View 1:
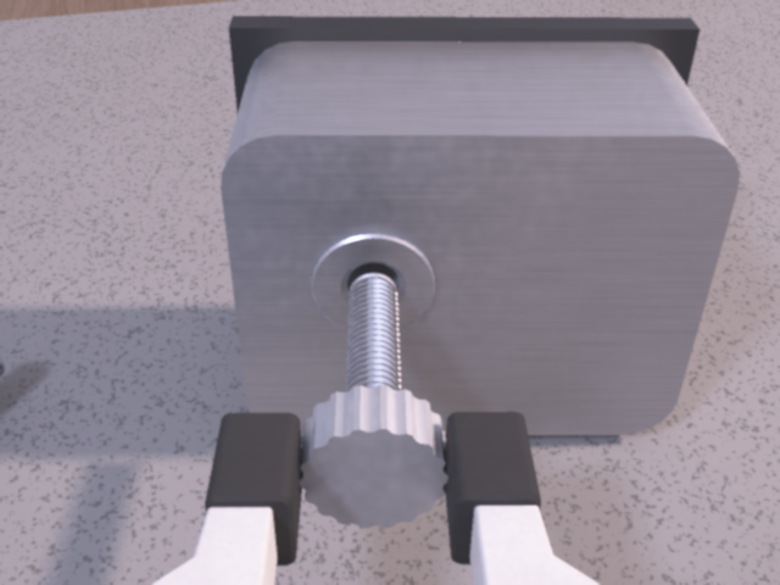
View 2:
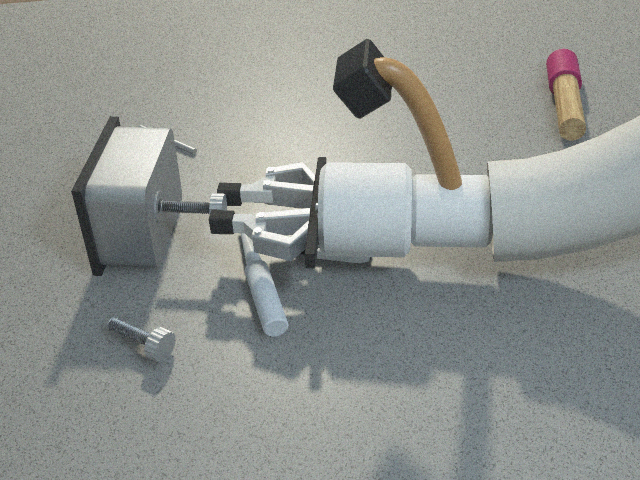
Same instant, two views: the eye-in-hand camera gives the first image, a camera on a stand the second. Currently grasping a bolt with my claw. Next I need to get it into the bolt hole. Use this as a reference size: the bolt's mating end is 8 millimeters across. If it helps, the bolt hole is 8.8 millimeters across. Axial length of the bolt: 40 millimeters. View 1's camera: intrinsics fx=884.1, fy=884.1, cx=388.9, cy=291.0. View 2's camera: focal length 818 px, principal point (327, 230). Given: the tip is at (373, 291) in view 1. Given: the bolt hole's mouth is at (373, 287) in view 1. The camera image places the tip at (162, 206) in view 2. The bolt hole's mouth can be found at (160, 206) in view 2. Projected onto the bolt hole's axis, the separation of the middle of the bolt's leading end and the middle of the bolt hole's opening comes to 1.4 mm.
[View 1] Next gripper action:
It's lined up and straight, so slide it straight in.
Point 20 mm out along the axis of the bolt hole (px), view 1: (373, 369)
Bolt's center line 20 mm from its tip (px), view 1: (373, 373)
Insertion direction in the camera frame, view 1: [-0.02, -0.60, 0.80]
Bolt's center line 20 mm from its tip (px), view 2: (192, 207)
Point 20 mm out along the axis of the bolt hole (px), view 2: (190, 207)
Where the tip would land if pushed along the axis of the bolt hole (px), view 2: (160, 206)
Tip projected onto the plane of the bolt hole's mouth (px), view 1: (373, 286)
